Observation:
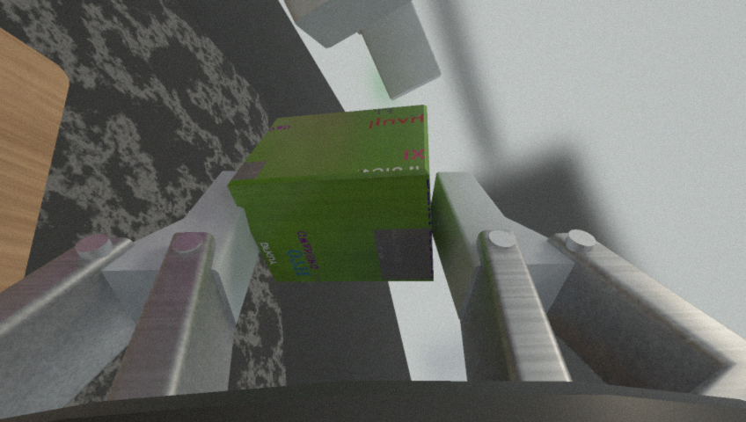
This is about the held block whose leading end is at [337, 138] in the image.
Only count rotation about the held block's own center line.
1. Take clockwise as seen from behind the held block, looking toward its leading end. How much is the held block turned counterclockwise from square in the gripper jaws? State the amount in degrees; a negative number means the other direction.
10
